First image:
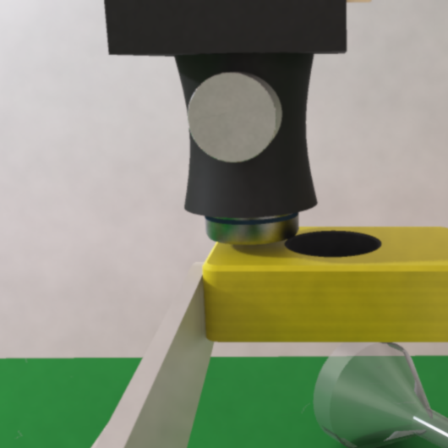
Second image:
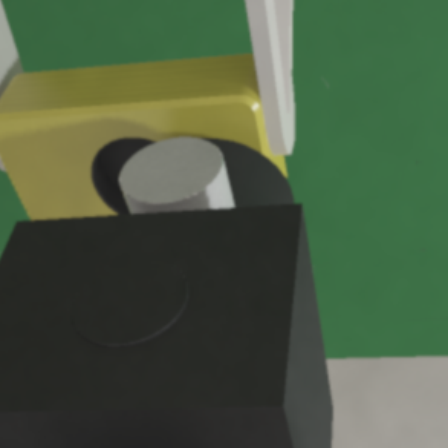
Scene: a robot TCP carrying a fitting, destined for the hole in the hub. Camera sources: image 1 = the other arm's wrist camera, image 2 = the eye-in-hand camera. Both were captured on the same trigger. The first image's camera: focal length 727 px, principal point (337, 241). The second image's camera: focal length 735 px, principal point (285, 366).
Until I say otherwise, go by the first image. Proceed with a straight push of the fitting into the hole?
No. Shift the fitting 17.3 mm to the right. Then push it straight in.
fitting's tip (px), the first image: (252, 234)
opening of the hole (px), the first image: (333, 243)
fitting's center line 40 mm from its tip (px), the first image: (244, 41)
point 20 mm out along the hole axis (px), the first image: (332, 151)
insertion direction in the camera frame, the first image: [0.00, 0.96, 0.27]
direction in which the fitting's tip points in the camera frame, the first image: [0.02, 0.97, 0.24]
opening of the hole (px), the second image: (143, 183)
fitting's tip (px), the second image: (224, 180)
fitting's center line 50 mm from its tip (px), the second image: (182, 387)
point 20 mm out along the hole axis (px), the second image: (119, 249)
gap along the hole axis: 2.4 mm
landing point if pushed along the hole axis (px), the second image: (225, 173)
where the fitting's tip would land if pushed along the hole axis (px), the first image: (253, 244)
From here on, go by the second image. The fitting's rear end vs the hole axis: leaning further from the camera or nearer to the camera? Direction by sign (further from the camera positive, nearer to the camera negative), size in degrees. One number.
1
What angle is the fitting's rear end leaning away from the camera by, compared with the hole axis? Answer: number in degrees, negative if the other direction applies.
1
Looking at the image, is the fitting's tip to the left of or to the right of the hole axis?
right
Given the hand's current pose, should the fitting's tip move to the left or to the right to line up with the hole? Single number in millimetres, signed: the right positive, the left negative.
-14.8
